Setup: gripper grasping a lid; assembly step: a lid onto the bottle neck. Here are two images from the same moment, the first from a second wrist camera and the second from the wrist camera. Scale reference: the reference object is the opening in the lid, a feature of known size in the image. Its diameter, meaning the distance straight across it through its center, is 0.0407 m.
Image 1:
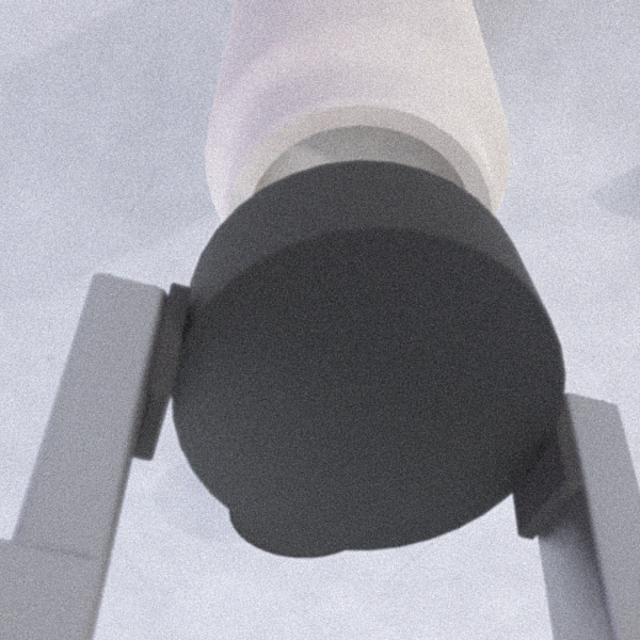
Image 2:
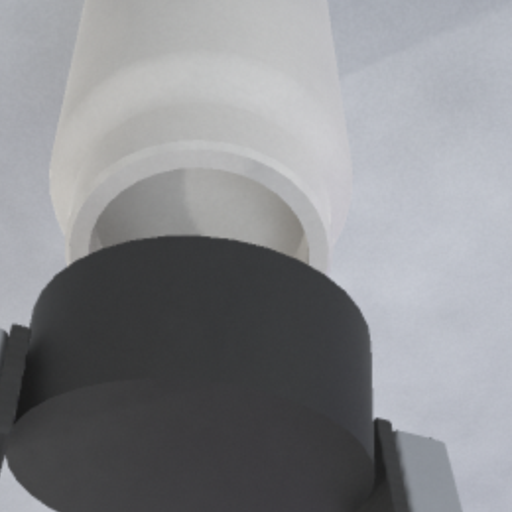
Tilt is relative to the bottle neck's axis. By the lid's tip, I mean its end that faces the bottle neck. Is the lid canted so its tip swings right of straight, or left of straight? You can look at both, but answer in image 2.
Right

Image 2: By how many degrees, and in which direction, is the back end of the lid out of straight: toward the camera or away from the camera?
9°, away from the camera

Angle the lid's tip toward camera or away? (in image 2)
away

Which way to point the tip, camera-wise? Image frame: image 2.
Away from the camera.

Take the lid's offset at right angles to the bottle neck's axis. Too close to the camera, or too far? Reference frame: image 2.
Too close.

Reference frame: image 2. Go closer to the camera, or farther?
Farther.

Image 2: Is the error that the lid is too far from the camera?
No
